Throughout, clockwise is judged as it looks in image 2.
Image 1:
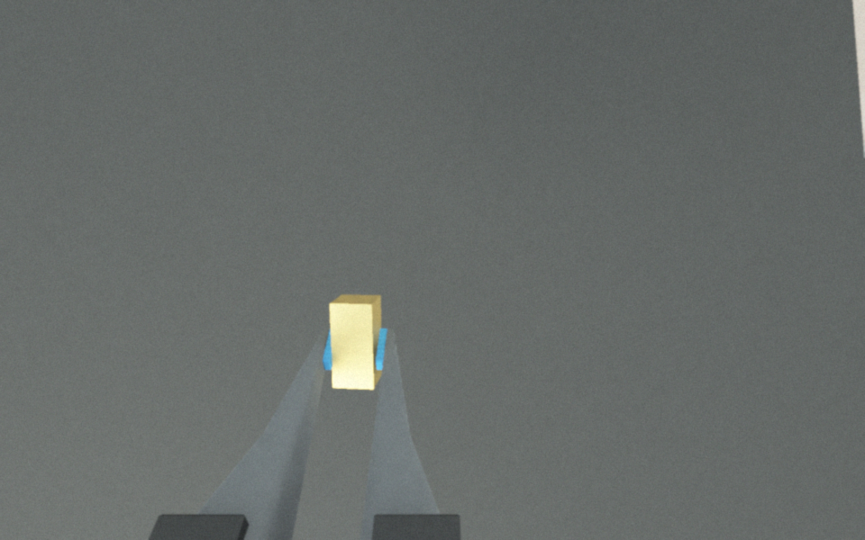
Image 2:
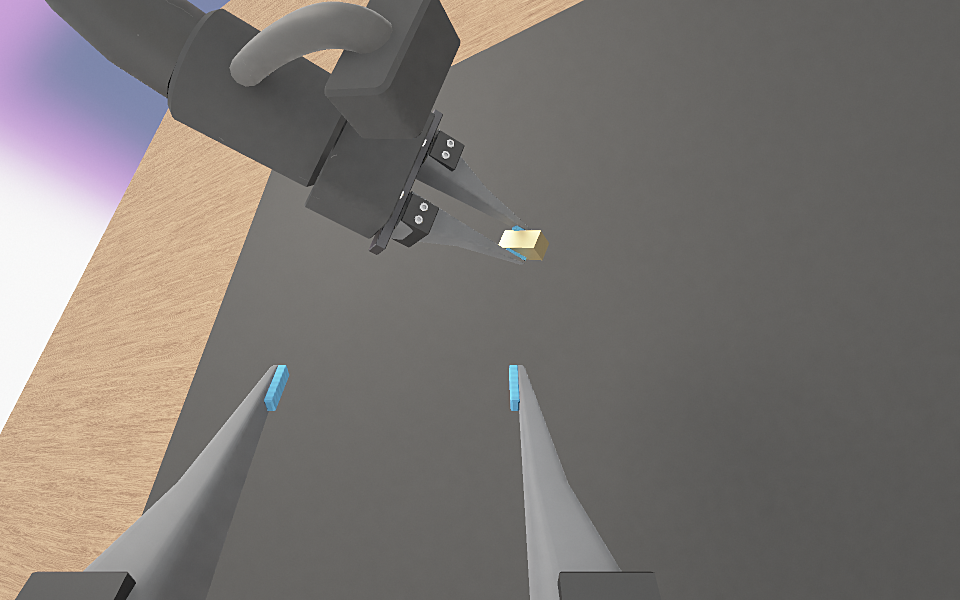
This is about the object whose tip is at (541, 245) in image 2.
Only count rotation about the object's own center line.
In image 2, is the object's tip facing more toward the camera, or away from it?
toward
